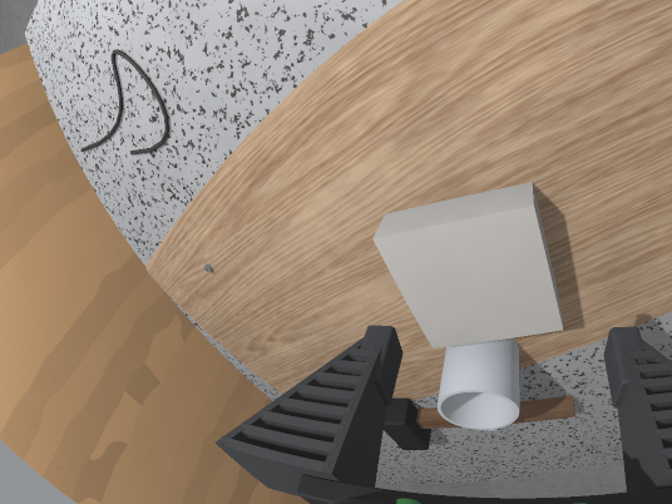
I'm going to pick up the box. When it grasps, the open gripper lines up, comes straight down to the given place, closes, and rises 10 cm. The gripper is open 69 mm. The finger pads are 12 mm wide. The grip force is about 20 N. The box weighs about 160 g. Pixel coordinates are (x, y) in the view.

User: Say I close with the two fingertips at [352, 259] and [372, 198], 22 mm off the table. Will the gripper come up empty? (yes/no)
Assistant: yes
